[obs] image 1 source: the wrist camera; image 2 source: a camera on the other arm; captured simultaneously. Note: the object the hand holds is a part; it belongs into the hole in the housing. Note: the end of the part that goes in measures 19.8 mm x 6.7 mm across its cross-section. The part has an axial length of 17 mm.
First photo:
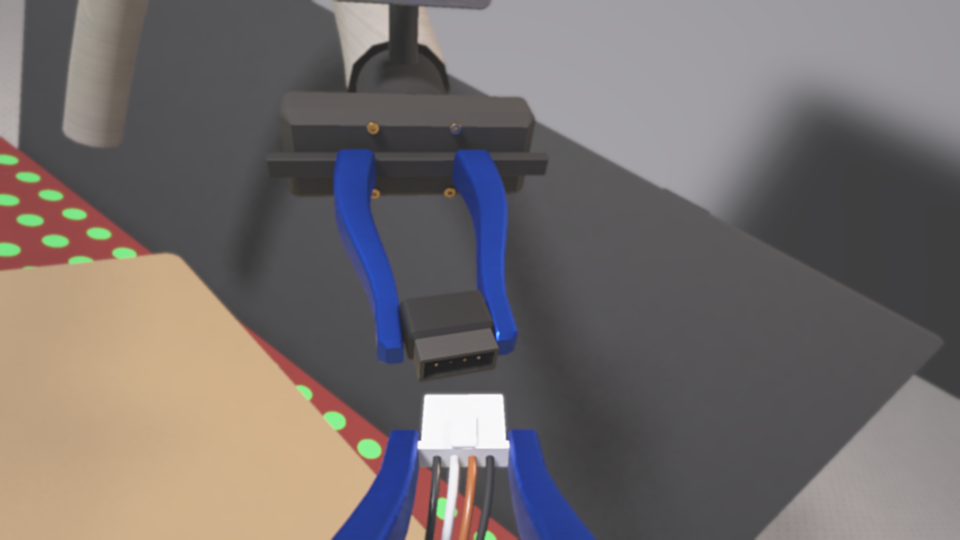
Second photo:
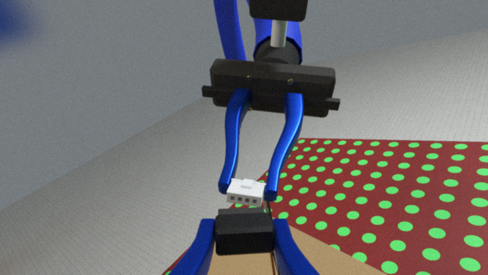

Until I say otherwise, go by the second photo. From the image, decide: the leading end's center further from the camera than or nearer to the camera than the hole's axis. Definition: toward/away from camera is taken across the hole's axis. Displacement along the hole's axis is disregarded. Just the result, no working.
nearer

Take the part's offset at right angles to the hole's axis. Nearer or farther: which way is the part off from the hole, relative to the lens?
Nearer

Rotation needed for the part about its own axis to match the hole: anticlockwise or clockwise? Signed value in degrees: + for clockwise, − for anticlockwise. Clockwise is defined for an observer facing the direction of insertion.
4

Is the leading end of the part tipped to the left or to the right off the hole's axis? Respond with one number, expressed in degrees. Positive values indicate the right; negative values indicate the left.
-17

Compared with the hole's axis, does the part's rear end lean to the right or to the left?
right

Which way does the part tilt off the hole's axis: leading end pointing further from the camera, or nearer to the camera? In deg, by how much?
3° further

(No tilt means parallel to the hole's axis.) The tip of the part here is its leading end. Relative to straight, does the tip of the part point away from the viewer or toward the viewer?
away

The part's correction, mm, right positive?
-3.4 mm

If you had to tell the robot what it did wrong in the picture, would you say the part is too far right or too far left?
I'd say it's too far right.
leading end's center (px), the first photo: (463, 403)
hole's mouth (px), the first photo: (459, 365)
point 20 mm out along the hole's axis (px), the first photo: (479, 425)
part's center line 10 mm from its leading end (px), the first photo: (463, 434)
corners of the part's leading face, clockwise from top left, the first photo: (425, 394), (502, 394), (500, 411), (426, 411)
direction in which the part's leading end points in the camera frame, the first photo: [-0.02, -0.59, 0.81]
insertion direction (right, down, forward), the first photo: [-0.29, -0.66, 0.69]
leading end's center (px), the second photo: (243, 199)
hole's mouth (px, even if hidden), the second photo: (240, 216)
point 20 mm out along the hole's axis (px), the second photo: (237, 200)
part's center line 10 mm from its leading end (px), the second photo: (246, 191)
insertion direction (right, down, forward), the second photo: [0.10, 0.19, -0.98]
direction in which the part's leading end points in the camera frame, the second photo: [-0.18, 0.29, -0.94]
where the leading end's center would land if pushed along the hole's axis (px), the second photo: (246, 211)
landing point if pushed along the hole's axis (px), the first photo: (450, 360)

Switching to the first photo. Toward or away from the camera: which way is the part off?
Toward the camera

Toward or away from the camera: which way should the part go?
Away from the camera
